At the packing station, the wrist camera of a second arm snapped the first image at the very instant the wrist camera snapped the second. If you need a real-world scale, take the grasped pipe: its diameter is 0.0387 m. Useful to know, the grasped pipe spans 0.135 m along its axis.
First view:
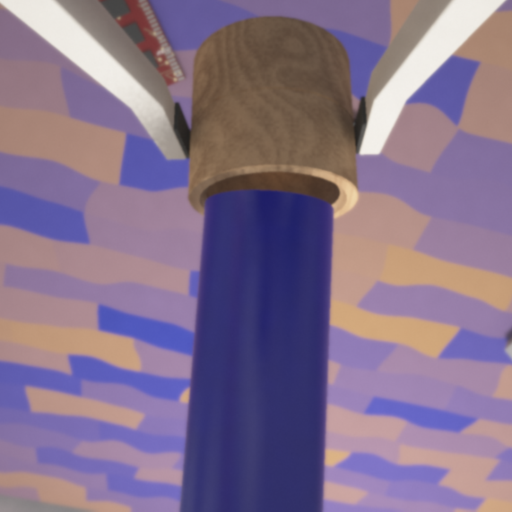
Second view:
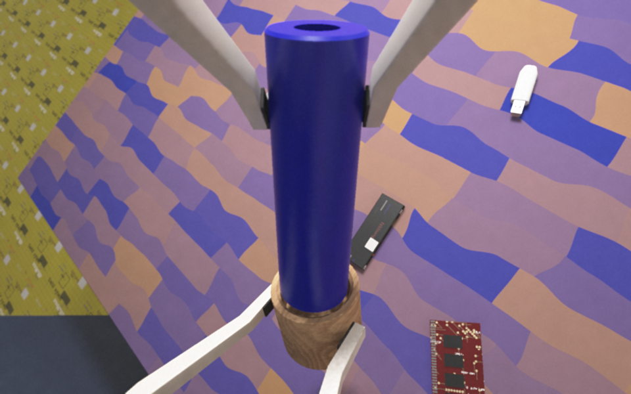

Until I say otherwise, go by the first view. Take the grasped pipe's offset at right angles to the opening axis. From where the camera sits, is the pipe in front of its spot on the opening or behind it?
in front
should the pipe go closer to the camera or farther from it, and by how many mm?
farther from the camera, 2 mm
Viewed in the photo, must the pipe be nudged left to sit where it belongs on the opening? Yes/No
No
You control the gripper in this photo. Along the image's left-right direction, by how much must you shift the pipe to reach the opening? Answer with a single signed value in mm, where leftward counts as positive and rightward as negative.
-1 mm
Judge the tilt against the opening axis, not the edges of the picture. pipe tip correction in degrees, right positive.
-4
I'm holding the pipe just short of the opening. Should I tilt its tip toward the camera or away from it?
Away from the camera.
